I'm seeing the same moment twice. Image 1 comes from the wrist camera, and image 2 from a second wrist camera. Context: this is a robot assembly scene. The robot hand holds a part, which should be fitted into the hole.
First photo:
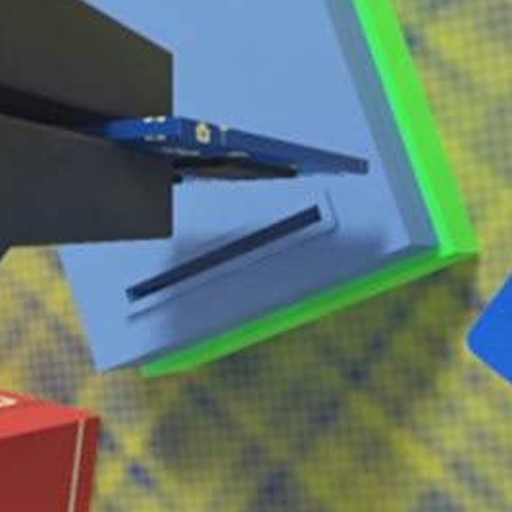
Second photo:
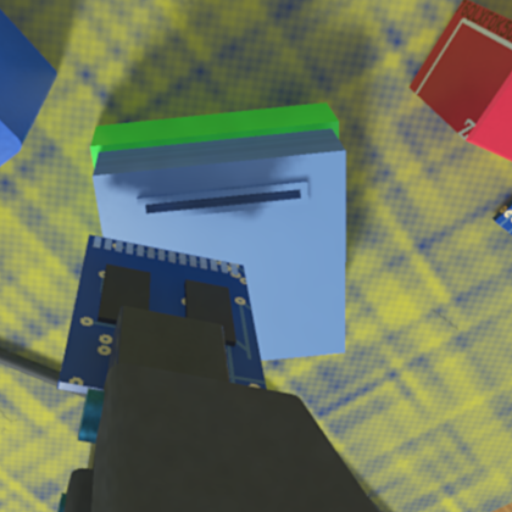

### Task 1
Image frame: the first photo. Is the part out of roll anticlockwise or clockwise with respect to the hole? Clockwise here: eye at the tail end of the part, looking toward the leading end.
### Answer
Clockwise
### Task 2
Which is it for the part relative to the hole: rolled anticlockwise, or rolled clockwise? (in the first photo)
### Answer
Clockwise
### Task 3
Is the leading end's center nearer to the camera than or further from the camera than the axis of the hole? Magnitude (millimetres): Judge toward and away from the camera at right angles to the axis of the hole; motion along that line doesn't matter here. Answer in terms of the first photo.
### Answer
Nearer, 8.0 mm
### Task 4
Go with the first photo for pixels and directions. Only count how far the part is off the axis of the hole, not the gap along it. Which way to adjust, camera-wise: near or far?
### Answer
Far.
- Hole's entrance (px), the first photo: (219, 256)
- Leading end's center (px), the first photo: (252, 173)
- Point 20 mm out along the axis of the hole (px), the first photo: (122, 255)
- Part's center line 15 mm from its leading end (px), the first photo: (179, 162)
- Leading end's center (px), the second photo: (166, 252)
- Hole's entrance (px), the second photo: (222, 201)
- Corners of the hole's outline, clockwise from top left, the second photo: (144, 204), (300, 189), (300, 198), (146, 213)
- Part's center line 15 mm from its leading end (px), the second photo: (166, 301)
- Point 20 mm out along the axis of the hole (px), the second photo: (232, 258)
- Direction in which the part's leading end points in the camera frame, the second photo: [-0.02, -0.42, 0.91]
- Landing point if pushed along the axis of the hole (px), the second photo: (166, 233)
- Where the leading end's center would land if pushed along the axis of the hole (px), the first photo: (281, 178)
